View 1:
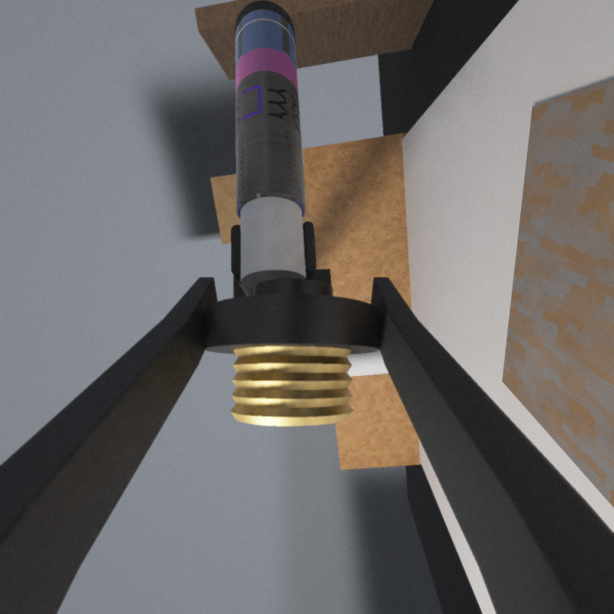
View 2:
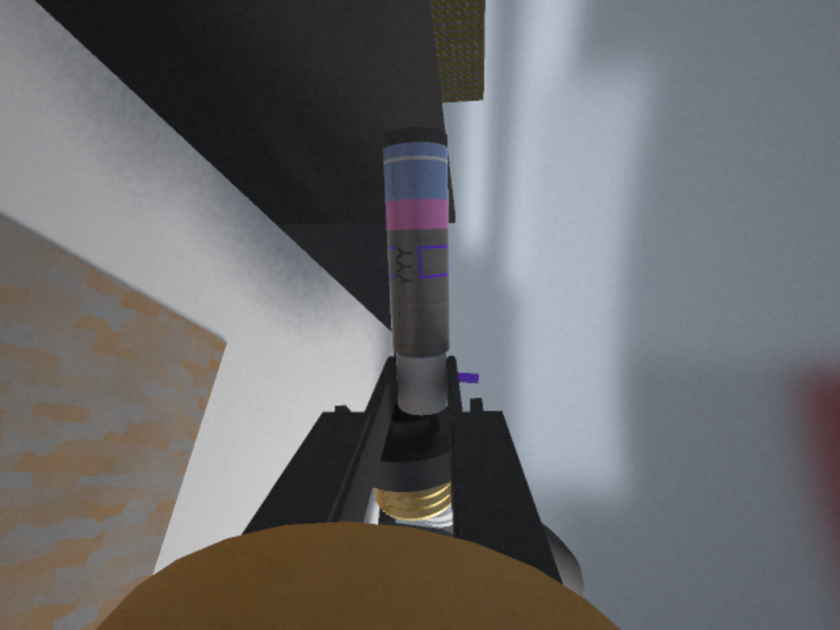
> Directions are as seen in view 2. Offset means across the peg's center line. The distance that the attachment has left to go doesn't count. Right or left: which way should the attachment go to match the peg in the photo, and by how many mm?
Right, 7 mm
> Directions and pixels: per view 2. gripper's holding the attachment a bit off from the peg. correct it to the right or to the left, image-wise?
to the right
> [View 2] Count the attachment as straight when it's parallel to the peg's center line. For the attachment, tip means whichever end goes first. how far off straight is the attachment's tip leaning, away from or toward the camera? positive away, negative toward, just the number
+3°
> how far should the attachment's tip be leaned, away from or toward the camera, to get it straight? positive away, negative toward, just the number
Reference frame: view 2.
-3°
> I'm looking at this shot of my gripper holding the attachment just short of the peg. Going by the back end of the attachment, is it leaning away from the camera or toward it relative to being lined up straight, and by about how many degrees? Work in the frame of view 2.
Toward the camera, 3°
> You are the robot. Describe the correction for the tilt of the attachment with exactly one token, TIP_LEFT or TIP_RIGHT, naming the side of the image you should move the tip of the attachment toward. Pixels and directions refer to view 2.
TIP_RIGHT
